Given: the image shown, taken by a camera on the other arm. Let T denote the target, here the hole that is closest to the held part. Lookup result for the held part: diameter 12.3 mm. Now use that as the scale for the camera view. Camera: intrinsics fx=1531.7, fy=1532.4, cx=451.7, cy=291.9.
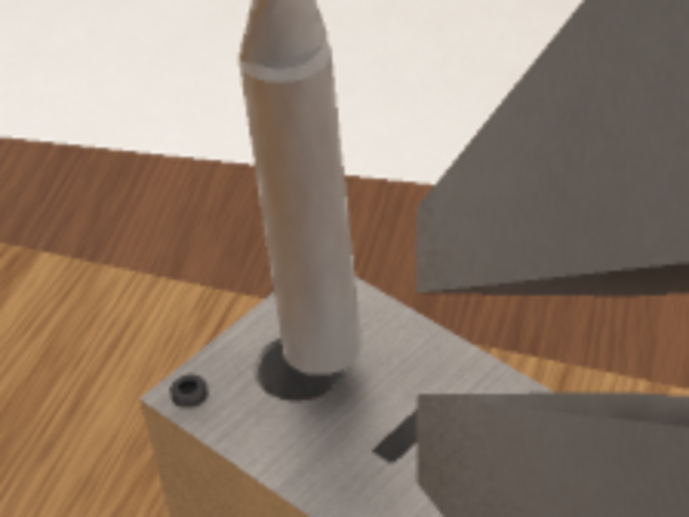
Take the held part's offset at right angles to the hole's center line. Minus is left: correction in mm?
-4 mm
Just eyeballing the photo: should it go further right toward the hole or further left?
It should go further left.
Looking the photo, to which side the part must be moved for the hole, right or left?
Left
